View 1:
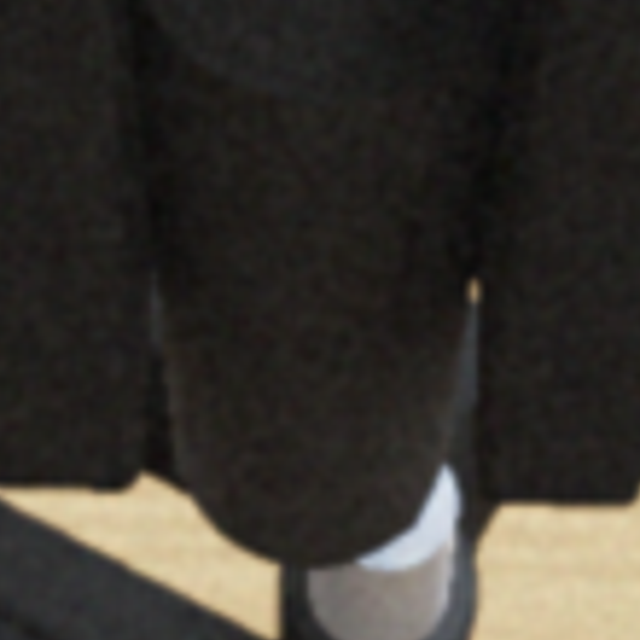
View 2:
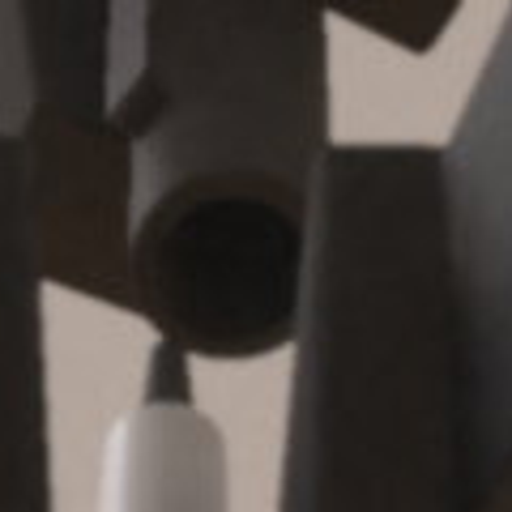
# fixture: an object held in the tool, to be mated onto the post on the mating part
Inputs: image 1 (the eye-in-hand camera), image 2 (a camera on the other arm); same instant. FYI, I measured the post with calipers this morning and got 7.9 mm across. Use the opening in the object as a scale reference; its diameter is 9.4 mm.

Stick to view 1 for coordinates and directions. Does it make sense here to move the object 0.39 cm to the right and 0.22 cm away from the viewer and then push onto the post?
Yes. It's already straight, so go ahead.
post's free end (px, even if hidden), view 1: [393, 437]
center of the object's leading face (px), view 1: [310, 440]
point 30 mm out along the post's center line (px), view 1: [427, 115]
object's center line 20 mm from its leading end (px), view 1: [316, 239]
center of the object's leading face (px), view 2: [232, 272]
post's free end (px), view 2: [168, 355]
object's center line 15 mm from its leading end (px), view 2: [232, 119]
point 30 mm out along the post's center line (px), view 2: [176, 56]
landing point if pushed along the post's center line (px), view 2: [232, 319]
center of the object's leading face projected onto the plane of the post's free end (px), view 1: [309, 475]
